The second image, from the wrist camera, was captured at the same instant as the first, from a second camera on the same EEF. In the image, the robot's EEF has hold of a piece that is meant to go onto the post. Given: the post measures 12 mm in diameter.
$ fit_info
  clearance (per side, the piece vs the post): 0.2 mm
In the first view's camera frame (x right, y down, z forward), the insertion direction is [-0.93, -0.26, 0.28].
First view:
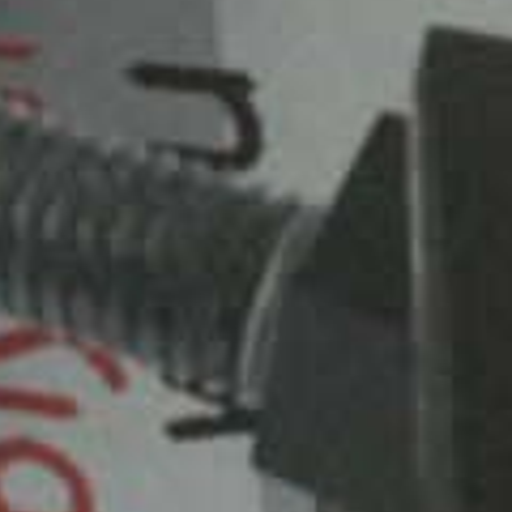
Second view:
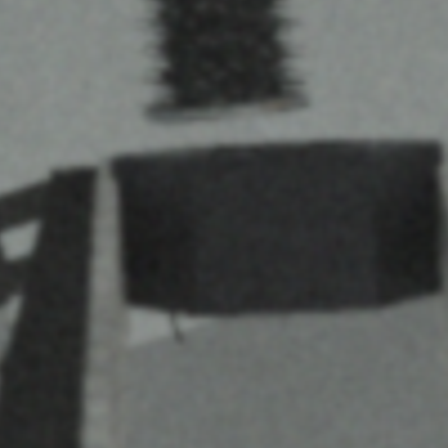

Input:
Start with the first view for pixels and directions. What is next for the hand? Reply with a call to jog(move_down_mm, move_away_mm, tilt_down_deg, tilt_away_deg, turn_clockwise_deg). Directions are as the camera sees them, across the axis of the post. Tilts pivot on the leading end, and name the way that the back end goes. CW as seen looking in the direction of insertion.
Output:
jog(1.8, 2.5, -4, 0, 0)
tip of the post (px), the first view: (296, 306)
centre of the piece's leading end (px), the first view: (339, 284)
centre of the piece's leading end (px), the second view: (275, 146)
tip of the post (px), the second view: (227, 114)
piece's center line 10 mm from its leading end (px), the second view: (282, 295)
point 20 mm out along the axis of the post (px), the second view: (257, 406)
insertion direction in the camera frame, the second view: [-0.10, -0.99, -0.07]
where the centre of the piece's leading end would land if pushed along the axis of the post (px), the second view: (271, 110)
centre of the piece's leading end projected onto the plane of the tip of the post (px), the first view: (297, 270)
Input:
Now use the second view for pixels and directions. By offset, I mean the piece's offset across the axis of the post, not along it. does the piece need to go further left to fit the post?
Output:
yes
